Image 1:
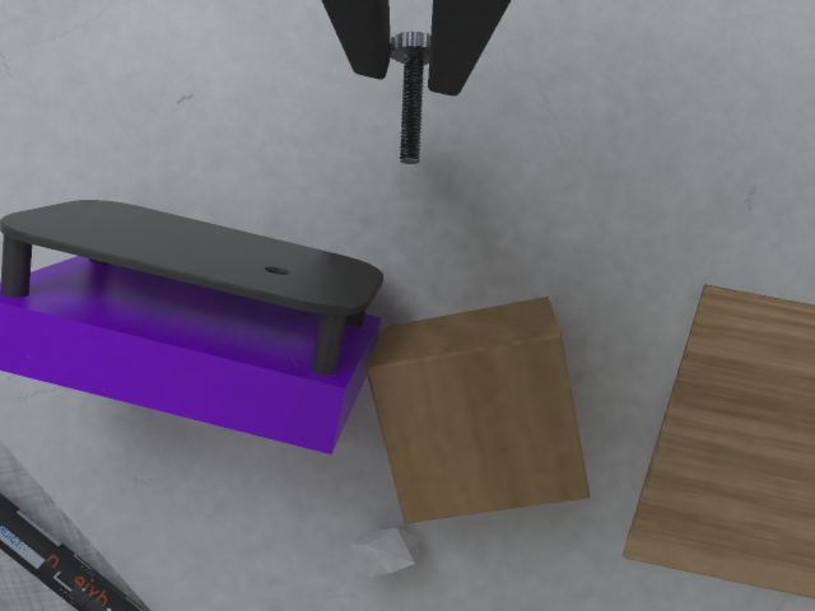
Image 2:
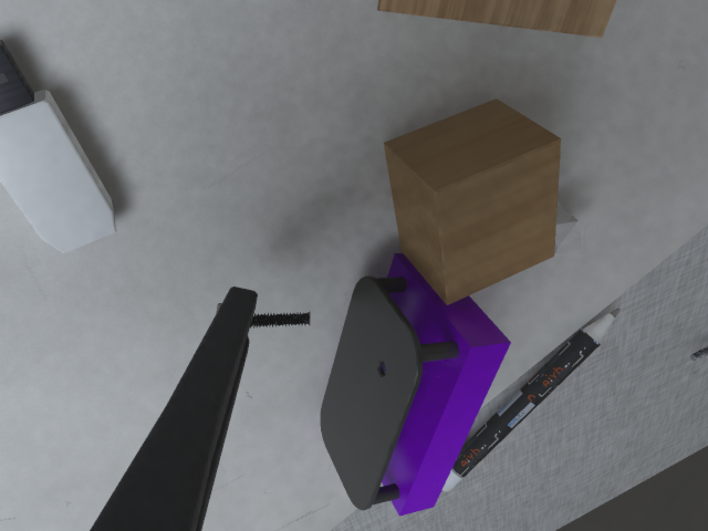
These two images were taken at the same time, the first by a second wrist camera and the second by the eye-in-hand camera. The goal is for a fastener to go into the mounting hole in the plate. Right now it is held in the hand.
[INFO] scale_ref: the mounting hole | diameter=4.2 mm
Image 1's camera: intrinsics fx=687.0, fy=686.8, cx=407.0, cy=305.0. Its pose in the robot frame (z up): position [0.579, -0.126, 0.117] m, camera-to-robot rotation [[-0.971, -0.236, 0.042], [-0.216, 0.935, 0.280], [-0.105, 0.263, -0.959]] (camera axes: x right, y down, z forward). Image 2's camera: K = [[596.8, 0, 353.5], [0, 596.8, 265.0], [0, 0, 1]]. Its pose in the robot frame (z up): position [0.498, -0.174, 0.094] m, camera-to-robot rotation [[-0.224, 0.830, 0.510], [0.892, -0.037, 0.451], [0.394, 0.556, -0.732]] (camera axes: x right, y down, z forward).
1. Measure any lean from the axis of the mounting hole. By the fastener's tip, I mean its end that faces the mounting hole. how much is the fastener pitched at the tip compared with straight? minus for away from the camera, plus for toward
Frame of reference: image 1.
+19°
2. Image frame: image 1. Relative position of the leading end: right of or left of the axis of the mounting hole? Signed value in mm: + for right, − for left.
21.3
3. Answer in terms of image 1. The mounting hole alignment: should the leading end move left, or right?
left
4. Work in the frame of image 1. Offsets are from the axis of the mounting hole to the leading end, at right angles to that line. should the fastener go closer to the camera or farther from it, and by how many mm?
farther from the camera, 3.4 mm
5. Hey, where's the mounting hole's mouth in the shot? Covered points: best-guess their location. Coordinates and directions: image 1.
[277, 270]
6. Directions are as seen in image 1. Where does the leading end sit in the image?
[409, 161]
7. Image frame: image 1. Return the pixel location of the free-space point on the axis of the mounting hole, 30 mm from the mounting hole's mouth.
[303, 121]
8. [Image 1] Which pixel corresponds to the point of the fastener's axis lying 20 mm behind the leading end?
[414, 58]
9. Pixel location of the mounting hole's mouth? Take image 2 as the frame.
[381, 368]
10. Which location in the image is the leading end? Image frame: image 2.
[310, 318]
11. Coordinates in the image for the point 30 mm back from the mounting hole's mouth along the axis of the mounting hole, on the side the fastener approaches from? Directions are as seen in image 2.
[286, 381]
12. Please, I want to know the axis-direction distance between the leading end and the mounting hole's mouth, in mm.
27.2 mm
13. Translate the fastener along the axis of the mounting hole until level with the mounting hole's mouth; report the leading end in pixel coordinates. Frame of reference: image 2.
[400, 311]
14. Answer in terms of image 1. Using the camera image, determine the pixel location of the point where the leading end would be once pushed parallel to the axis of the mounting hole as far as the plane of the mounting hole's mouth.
[380, 295]
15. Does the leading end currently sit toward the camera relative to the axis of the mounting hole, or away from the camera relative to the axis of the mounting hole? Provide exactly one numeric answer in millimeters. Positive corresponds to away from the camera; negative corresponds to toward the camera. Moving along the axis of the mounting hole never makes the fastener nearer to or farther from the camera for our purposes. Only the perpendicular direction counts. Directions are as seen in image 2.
-14.7
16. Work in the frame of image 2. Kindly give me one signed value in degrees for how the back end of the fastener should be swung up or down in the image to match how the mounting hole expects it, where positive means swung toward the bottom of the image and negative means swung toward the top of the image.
+4°
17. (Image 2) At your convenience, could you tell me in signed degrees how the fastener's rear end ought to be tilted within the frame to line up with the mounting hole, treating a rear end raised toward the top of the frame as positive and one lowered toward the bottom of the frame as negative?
-4°
